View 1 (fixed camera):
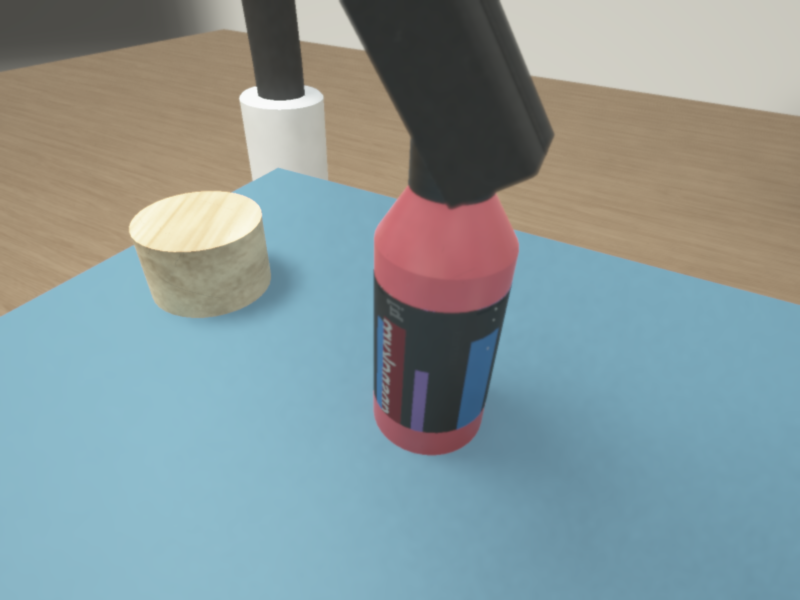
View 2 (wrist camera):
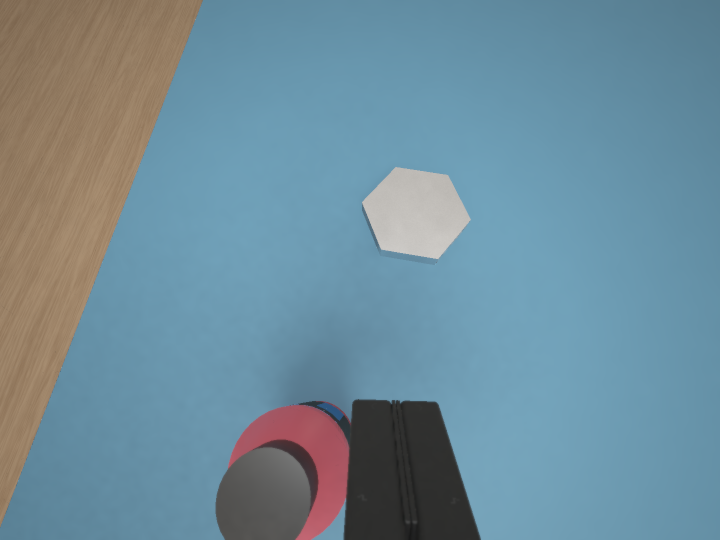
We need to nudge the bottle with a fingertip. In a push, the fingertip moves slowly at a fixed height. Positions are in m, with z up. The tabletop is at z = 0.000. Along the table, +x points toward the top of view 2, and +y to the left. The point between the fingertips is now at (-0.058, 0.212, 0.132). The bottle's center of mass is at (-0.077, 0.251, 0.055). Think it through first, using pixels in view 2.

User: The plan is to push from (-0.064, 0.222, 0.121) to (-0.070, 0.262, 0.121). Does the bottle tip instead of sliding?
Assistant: Center of mass: (302, 456)
Path: (362, 446) to (236, 467)
The push is 0.121 m up, and the edge of the base is 0.025 m past the center of mass.
Tipping takes table friction over about 0.2, and most tables have more.
Answer: Yes.
